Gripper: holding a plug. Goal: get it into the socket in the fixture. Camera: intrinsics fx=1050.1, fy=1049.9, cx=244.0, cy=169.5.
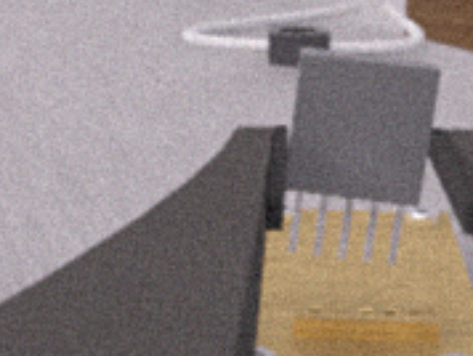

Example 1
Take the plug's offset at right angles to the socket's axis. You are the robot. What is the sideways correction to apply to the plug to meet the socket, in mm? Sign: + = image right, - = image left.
+4 mm
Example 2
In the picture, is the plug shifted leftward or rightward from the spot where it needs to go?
It's shifted leftward.
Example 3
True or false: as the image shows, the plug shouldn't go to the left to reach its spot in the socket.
True
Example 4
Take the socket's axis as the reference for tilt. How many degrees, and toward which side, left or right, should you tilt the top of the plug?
6.5 degrees, left
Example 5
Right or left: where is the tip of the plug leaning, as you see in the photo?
left
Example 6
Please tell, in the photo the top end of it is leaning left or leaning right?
right
